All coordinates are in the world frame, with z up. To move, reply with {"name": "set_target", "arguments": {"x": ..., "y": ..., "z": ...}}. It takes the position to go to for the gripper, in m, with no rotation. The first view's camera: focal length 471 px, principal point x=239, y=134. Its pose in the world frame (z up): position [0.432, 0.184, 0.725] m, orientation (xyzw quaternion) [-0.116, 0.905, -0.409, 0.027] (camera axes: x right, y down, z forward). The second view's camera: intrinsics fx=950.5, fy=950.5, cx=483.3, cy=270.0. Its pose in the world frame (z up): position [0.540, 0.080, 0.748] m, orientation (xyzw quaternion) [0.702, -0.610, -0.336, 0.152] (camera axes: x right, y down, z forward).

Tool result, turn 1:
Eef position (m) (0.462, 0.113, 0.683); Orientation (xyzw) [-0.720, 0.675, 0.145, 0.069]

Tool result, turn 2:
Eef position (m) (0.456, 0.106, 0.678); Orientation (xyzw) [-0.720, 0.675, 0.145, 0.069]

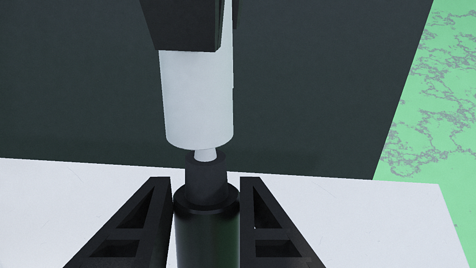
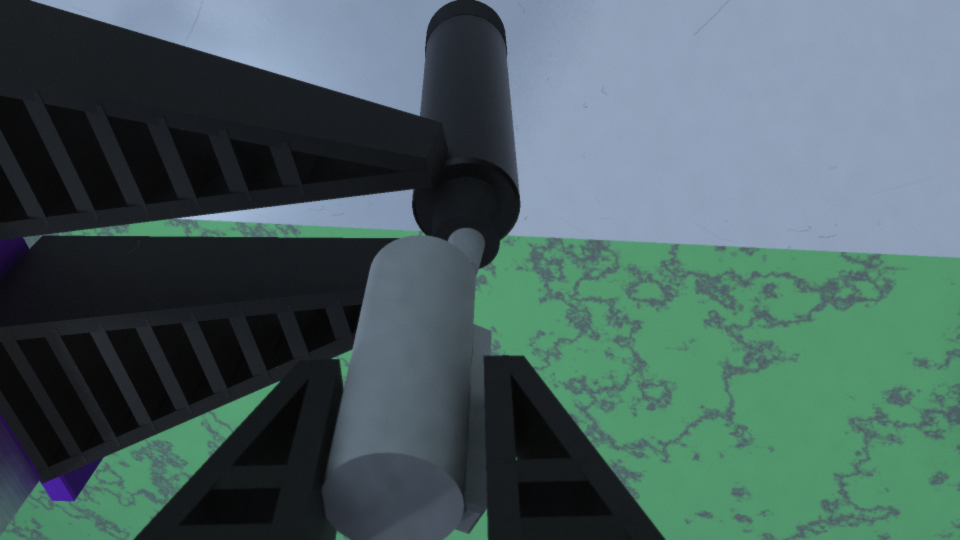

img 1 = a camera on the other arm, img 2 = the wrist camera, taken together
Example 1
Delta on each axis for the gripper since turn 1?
(-0.006, -0.007, -0.005)
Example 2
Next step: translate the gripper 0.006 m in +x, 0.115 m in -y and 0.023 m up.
{"name": "set_target", "arguments": {"x": 0.462, "y": -0.009, "z": 0.701}}
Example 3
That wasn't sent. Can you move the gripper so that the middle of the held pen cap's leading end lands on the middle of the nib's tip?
{"name": "set_target", "arguments": {"x": 0.457, "y": 0.101, "z": 0.675}}
